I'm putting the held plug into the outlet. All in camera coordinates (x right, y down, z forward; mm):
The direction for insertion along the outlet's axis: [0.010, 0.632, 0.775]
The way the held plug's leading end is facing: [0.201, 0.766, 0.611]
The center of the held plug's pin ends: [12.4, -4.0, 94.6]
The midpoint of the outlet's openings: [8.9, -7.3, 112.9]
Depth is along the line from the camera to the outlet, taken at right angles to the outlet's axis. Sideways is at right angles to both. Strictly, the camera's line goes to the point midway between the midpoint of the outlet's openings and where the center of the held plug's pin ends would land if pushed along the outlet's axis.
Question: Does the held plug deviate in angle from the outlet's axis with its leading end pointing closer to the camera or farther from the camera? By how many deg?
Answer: Closer, 11 degrees

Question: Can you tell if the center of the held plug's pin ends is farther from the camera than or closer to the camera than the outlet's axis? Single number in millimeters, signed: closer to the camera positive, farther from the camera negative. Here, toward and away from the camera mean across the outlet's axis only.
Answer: 13.5

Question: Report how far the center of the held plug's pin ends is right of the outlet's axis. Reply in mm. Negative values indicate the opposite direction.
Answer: 5.6

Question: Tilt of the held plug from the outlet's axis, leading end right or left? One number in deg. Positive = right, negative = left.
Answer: 13
